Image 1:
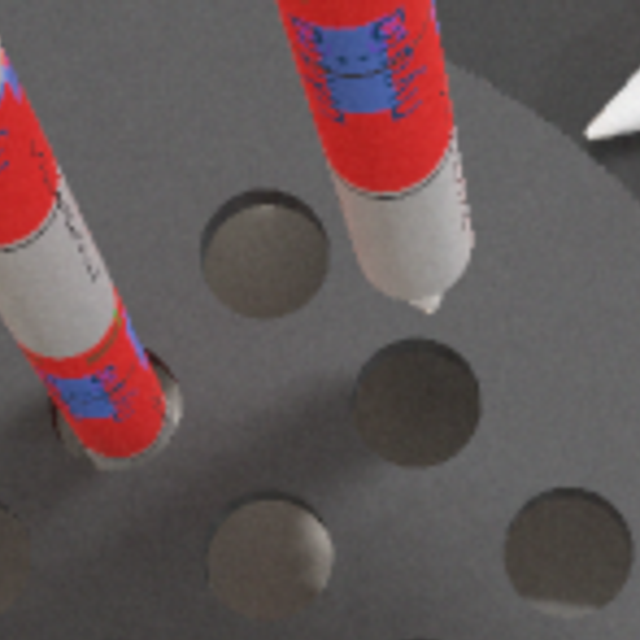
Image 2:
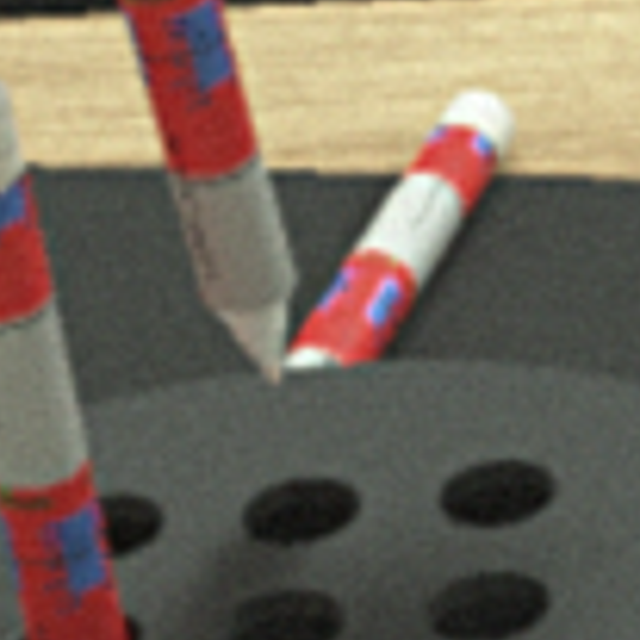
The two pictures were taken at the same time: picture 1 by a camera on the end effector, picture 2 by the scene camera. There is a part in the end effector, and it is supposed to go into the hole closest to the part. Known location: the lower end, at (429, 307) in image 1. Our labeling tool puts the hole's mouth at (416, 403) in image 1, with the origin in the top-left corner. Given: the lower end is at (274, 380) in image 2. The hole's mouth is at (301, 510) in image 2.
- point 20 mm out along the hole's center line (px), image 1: (411, 332)
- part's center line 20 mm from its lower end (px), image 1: (408, 219)
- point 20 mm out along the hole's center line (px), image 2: (277, 386)
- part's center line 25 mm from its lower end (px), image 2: (232, 227)
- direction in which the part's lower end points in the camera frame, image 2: [0.10, 0.81, 0.57]
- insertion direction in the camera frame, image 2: [0.05, 0.85, 0.52]
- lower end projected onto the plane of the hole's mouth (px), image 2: (296, 495)
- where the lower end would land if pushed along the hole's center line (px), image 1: (433, 375)
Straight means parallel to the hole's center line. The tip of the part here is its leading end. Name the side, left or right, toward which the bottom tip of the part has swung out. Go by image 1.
right
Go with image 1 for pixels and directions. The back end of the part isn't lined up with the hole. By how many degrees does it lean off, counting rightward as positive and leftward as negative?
-4.9°
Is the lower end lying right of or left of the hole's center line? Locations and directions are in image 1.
right
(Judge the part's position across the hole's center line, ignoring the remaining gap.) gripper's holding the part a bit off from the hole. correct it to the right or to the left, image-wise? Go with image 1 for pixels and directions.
to the left
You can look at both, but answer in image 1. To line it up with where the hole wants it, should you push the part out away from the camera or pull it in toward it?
Pull in
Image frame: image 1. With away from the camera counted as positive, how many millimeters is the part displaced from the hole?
3.3 mm
